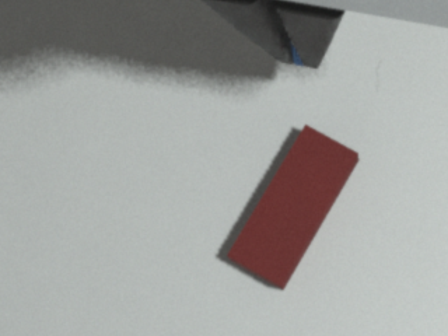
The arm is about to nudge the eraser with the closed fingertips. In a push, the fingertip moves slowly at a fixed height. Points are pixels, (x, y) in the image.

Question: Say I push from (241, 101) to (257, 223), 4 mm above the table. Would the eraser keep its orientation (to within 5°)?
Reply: No

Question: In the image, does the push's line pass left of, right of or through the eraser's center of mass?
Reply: Left of it

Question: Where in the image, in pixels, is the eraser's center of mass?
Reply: (294, 207)
